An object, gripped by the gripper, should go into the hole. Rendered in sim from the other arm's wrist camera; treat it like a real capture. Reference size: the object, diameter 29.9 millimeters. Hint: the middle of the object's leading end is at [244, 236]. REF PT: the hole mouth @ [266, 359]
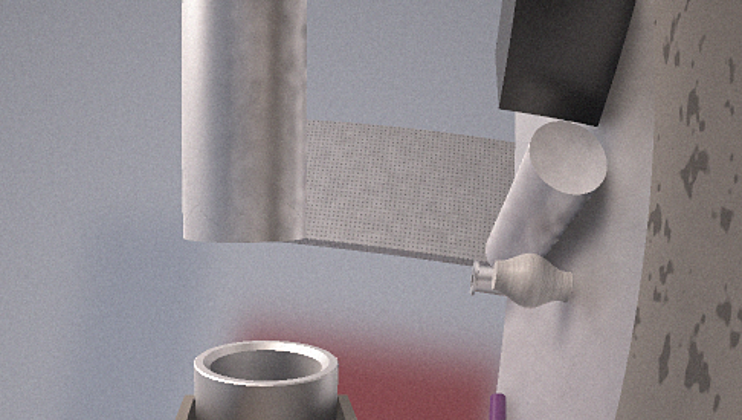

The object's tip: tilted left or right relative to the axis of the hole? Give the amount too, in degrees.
0.0°

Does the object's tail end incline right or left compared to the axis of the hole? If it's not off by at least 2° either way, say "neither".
neither

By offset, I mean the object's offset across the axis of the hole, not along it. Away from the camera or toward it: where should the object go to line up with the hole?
Away from it

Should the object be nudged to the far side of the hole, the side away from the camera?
Yes
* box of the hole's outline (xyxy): [209, 344, 322, 378]
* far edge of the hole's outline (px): [265, 344]
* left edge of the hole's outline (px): [209, 360]
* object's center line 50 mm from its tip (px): [244, 35]
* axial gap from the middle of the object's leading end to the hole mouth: 33.6 mm
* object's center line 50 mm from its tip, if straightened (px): [244, 35]
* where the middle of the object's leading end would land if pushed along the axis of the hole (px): [245, 367]
